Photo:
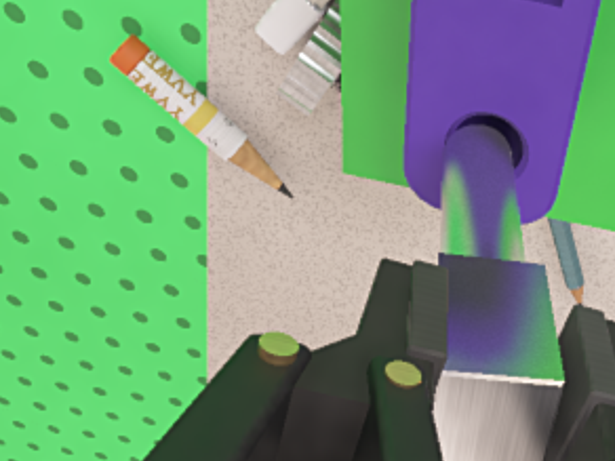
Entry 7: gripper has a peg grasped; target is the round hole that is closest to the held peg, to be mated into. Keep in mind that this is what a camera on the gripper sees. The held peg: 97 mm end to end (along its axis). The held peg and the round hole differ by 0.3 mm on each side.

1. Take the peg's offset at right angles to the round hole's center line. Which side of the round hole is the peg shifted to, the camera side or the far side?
The far side, 1 mm.
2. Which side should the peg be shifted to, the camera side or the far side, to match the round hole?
The camera side, 1 mm.
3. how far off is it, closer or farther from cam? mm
farther, 1 mm
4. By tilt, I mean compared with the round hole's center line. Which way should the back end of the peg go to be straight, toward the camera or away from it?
Away from the camera, by 12°.
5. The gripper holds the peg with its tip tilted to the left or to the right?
The tip is tilted to the left.
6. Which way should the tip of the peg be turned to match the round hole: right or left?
Right
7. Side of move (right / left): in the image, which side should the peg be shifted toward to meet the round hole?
Right
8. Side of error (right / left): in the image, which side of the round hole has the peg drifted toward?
Left
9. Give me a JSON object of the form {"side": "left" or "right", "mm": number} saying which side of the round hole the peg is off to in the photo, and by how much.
{"side": "left", "mm": 2}
